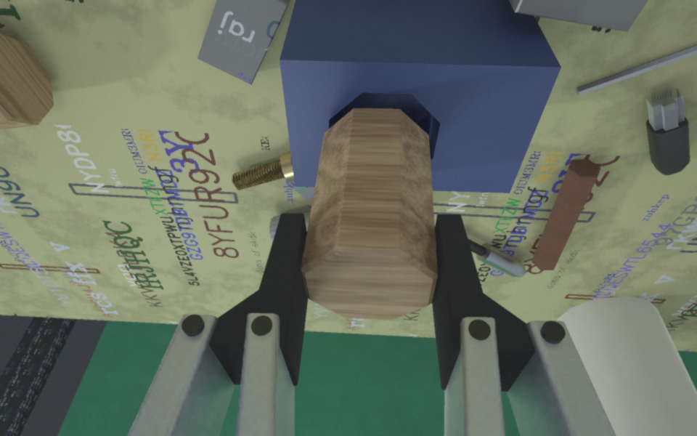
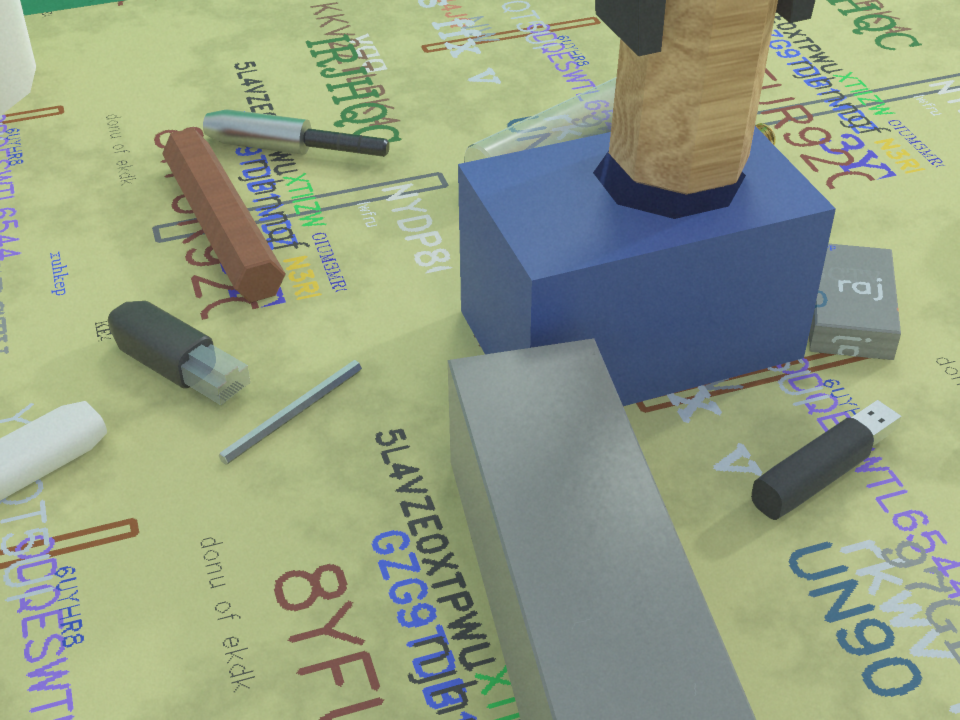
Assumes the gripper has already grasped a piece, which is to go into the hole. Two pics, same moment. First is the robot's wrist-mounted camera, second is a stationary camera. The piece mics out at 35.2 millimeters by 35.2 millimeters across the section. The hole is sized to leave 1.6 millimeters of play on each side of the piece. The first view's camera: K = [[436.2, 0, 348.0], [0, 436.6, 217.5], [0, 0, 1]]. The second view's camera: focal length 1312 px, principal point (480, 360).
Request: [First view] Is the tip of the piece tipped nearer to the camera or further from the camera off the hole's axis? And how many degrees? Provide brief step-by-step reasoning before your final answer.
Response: If it were straight, the piece would be seen about 40° from end-on
It's seen about 41° from end-on
Its rear end leans 41 - 40 = 1° further from the camera, so its tip points nearer to the camera
So: 1° nearer
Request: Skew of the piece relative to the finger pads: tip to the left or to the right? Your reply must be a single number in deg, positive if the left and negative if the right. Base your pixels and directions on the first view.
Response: -2
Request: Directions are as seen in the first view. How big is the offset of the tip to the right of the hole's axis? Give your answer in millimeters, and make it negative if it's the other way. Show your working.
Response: Tip at (375, 148), hole at (382, 140)
Gap along the axis ≈ 4.4 mm
Pushed straight in, it lands at (375, 140)
Its miss has a component of 6.9 px to the left
Scale that way ≈ 2.8 px/mm
Offset = 6.9 / 2.8 = 2.5 mm
So: -2.5
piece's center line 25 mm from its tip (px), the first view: (373, 200)
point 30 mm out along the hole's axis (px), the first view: (384, 201)
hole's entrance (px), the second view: (669, 174)
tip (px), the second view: (678, 158)
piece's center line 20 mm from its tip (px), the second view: (687, 92)
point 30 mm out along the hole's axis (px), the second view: (679, 76)
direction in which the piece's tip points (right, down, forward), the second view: [-0.02, 0.76, 0.65]
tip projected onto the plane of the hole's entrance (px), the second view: (676, 171)
